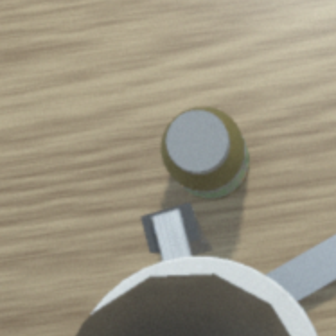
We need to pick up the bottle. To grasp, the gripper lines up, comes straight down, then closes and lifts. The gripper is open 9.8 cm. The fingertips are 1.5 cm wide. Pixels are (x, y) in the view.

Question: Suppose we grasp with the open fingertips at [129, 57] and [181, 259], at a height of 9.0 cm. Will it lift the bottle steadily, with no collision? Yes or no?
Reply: No
